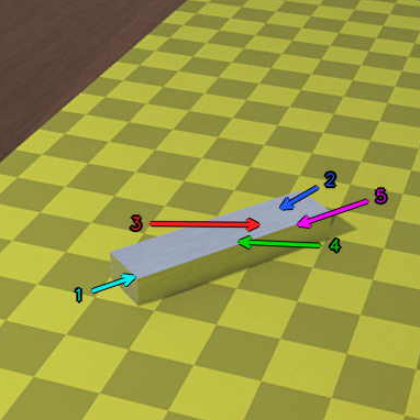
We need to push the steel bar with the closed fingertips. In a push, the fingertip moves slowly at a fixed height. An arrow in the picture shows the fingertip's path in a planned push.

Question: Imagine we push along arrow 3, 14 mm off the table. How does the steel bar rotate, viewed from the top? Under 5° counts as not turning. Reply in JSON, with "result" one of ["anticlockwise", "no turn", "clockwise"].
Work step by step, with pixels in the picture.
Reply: The push goes from [151, 223] to [257, 224].
In the picture, it goes mostly right.
The center of mass is at [224, 244]. Projected to the push's height, it's at [224, 239].
The push's line passes above the center of mass.
Pushing right, above the center of mass, turns it clockwise.
Answer: {"result": "clockwise"}
